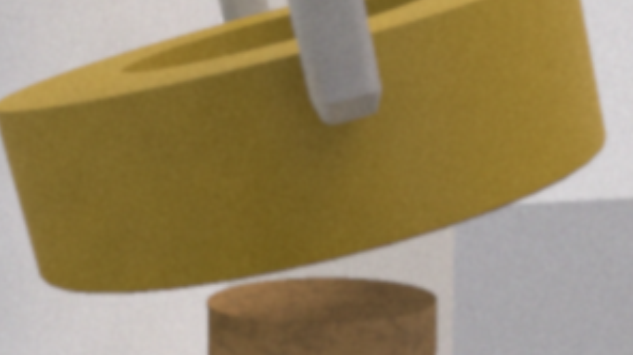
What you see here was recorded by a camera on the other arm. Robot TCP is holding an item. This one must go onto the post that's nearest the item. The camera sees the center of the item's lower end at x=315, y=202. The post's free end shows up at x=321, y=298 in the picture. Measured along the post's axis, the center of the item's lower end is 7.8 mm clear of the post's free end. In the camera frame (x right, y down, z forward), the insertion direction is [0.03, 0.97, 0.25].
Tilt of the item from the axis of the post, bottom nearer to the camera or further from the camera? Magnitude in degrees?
Further, 2 deg
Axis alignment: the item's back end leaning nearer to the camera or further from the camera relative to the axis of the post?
Nearer
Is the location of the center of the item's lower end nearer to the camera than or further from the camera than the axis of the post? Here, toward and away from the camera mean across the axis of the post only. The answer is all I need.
Further
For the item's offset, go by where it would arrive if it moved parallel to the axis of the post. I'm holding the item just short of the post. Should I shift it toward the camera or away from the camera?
I should shift it toward the camera.
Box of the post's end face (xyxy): [207, 277, 437, 323]
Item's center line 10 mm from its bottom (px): x=288, y=86
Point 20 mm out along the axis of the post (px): x=320, y=57
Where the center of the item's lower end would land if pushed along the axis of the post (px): x=316, y=293
